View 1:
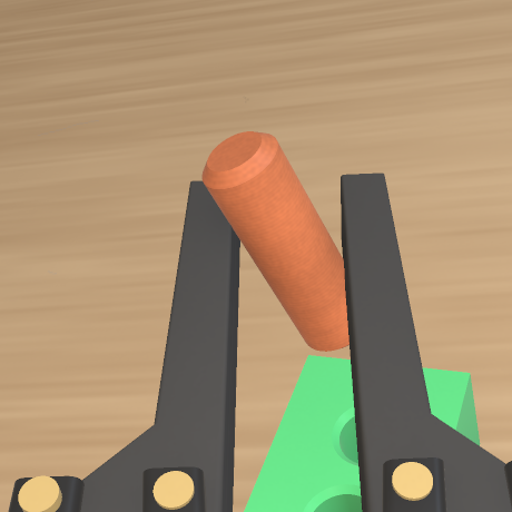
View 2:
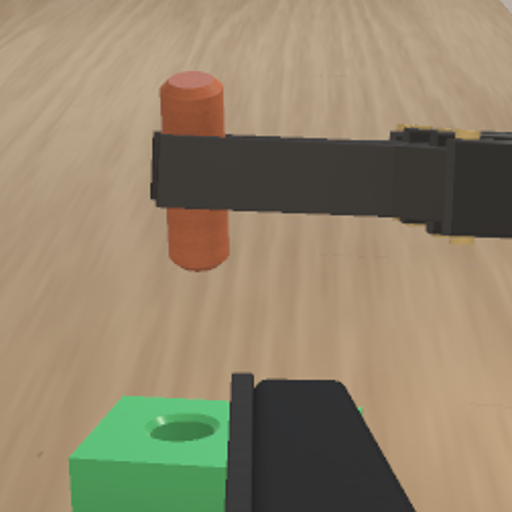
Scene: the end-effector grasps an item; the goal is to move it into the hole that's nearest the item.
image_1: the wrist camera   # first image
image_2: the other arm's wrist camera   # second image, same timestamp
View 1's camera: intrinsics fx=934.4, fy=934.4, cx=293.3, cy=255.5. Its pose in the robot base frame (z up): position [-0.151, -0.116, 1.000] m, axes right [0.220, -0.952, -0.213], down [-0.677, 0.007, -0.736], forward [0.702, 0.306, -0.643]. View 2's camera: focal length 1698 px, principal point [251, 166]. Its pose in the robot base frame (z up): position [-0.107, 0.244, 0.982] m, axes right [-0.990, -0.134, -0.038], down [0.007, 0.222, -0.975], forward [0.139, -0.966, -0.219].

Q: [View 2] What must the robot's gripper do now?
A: Swing the item's rear end 12 degrees farther from the camera, pivoting on its bottom. Shift the item 5.1 mm left. Then slide it straight in.
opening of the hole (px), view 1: [371, 433]
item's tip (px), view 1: [340, 329]
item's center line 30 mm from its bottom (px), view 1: [261, 197]
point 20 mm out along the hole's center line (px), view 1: [353, 364]
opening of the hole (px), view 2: [182, 427]
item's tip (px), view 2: [199, 261]
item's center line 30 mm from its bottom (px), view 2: [193, 122]
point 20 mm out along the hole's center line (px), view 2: [177, 332]
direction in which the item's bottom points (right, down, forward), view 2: [0.03, 0.91, 0.42]
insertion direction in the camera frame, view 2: [0.04, 0.97, 0.22]
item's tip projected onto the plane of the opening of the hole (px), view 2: [207, 425]
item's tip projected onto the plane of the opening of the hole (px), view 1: [373, 454]
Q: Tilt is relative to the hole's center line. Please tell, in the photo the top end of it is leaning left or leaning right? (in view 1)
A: left
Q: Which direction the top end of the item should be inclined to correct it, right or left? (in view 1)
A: It should be inclined to the right.
